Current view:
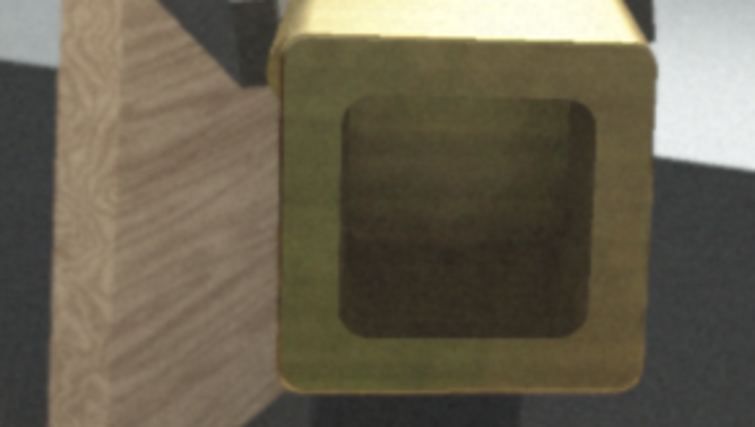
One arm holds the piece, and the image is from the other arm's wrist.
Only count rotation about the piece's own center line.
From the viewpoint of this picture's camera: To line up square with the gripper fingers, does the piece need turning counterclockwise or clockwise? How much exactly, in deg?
7° counterclockwise

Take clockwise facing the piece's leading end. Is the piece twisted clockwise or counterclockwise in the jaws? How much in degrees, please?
7° clockwise

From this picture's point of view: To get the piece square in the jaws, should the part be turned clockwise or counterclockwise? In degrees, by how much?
7° counterclockwise
